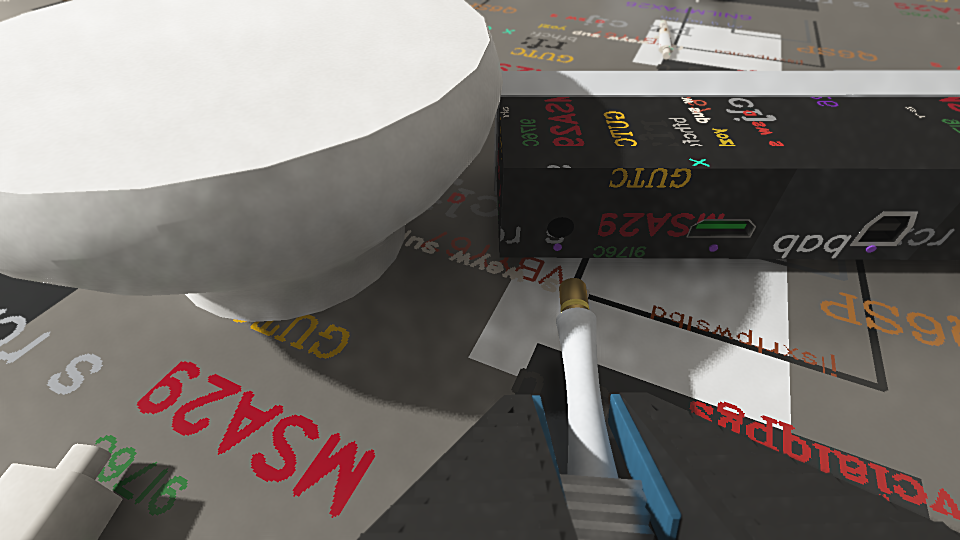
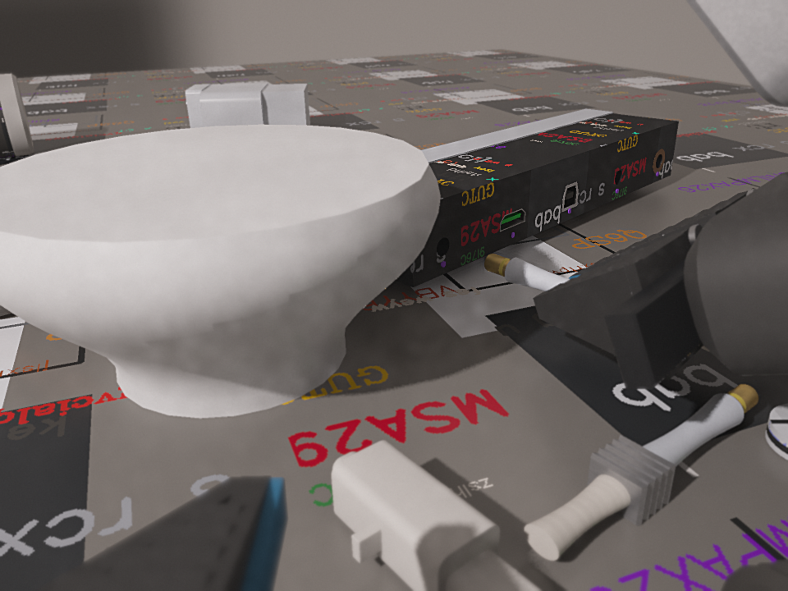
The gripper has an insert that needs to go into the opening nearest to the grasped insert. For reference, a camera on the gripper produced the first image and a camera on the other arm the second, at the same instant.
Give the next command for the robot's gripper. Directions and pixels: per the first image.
Swing the insert's back end 3 deg to the right, pivoting on its leading end. Then slide it straight in.
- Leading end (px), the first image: [572, 286]
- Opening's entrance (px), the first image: [560, 227]
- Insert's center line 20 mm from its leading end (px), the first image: [581, 369]
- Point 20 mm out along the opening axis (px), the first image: [572, 290]
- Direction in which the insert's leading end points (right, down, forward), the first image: [0.08, -0.70, 0.71]
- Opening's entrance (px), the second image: [443, 246]
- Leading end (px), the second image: [490, 262]
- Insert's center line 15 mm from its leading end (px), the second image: [529, 275]
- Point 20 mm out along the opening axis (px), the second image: [493, 262]
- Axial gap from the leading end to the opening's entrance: 18.7 mm
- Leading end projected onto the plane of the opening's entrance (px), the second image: [443, 247]
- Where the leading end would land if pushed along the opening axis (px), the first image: [561, 228]
